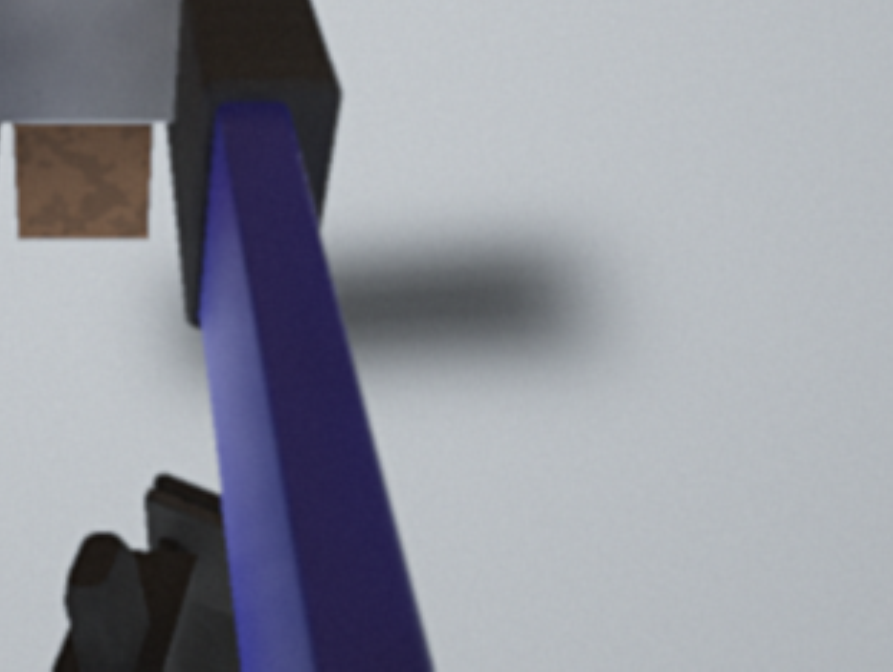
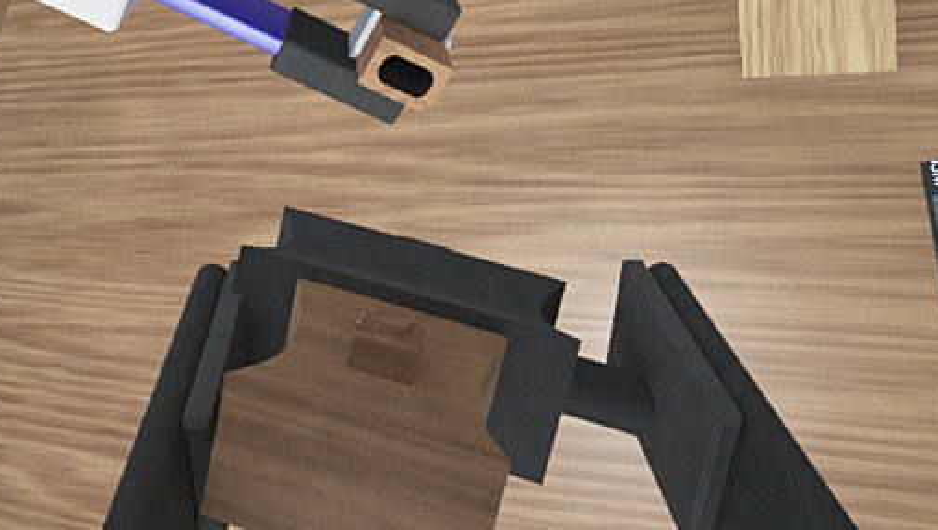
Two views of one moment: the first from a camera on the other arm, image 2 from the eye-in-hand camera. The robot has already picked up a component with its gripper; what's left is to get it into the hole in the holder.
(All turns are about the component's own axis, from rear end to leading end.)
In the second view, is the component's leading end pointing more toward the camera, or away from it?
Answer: away
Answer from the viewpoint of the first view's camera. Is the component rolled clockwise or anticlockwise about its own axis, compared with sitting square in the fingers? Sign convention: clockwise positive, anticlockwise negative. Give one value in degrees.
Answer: -11.9
